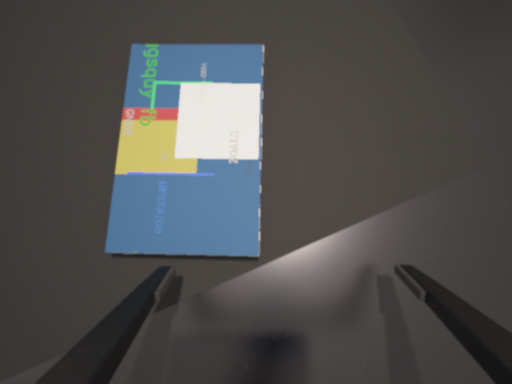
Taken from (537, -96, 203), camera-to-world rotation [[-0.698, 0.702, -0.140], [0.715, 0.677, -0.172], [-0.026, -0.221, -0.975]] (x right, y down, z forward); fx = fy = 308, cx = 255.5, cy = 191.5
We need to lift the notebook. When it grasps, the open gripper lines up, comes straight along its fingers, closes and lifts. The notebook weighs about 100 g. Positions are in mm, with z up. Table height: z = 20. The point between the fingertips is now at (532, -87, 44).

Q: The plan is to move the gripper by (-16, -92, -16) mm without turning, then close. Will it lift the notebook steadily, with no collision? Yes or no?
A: Yes

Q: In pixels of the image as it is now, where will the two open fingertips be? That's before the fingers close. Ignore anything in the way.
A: (101, 141) and (279, 138)

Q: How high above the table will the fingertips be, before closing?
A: 8 mm
